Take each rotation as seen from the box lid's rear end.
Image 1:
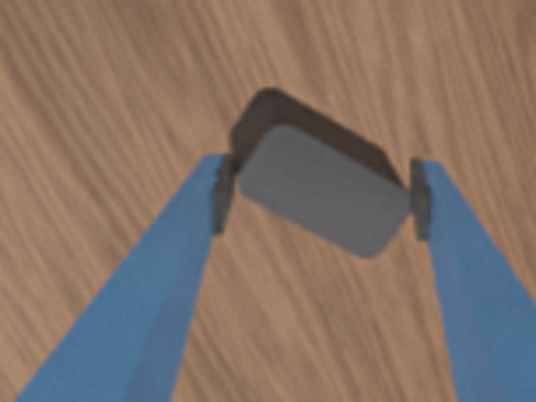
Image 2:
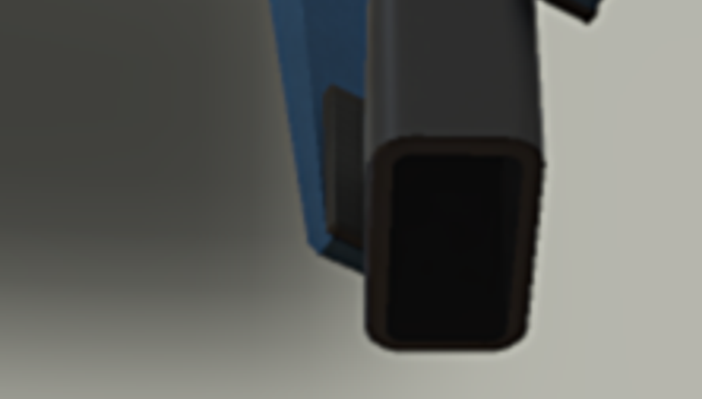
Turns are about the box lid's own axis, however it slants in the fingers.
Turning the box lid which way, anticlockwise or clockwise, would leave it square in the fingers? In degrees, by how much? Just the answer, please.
Anticlockwise, 31 deg

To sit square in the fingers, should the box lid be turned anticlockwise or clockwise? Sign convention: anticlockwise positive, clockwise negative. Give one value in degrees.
31
